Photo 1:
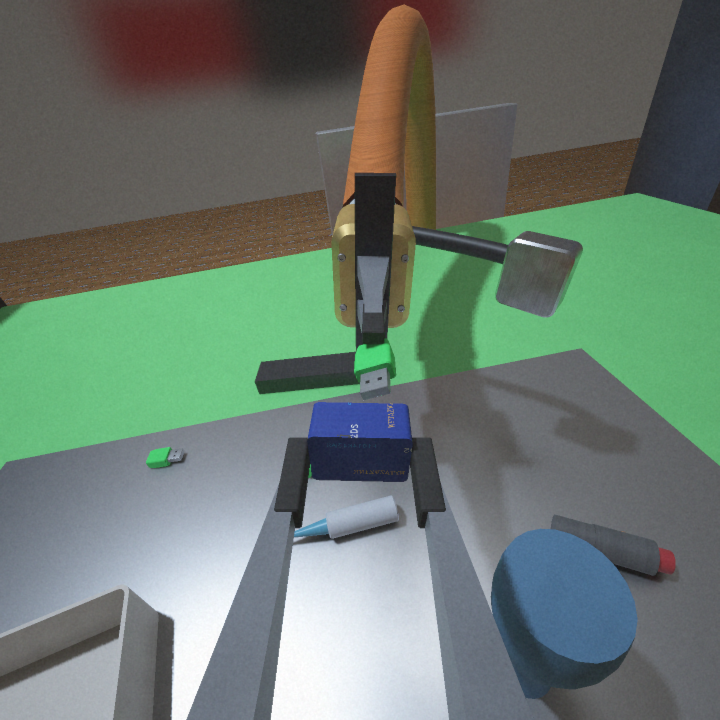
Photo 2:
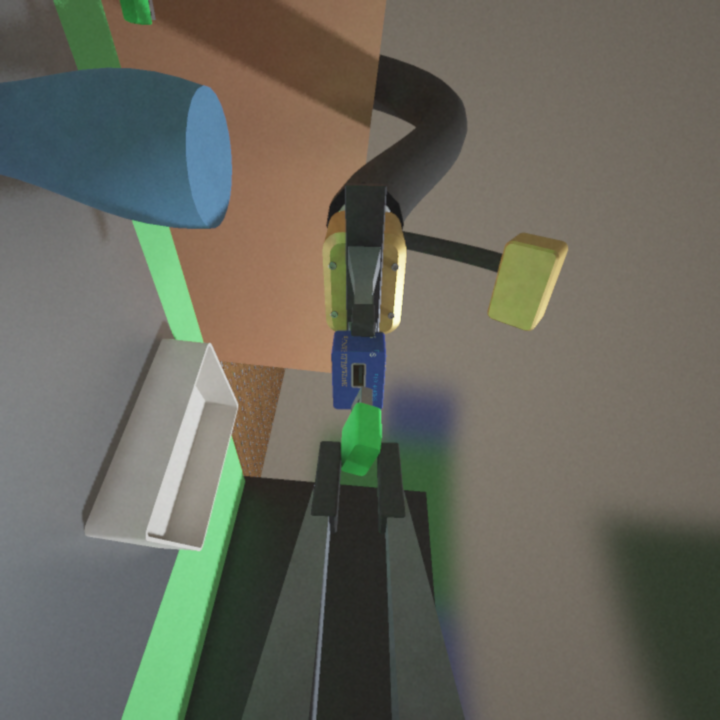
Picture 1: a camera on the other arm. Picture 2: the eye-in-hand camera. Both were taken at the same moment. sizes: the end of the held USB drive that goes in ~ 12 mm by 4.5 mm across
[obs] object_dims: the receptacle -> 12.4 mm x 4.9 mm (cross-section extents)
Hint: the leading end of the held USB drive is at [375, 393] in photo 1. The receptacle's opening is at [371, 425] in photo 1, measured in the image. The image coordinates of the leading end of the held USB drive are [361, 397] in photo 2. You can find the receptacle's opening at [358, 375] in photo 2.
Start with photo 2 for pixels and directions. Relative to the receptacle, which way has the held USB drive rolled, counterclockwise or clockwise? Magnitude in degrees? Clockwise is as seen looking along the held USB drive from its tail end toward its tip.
Clockwise, 21°
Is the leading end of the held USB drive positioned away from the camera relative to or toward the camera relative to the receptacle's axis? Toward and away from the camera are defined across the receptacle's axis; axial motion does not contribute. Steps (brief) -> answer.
Photo 2: tip at [361, 397], receptacle at [358, 375]
Photo 1: tip at [375, 393], receptacle at [371, 425]
Let g be the gap along the axis, d the offset away from photo 2's camera, and s the offset to the right in photo 2
s ≈ 1.5 mm
In photo 2 it looks 8.7 mm out along the axis: 0.63 g + 0.78 d - 0.01 s = 8.7
In photo 1 it looks 1.5 mm across the axis (right is positive): -1.0 d + 0.01 s = 1.5
Solving: g = 15.7 mm, d = -1.5 mm
Answer: Toward
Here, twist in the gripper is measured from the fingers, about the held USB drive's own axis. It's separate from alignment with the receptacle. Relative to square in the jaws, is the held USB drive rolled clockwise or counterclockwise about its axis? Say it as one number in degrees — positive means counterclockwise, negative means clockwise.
-21
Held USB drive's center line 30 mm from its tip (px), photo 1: [374, 350]
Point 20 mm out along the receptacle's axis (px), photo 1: [371, 389]
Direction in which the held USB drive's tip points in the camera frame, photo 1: [-0.03, 0.60, -0.80]
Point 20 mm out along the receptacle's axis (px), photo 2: [357, 407]
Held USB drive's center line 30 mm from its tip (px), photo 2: [360, 458]
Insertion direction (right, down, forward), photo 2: [0.02, -0.59, 0.80]
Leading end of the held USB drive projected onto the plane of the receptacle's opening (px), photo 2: [362, 373]
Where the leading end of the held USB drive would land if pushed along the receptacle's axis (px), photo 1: [375, 422]
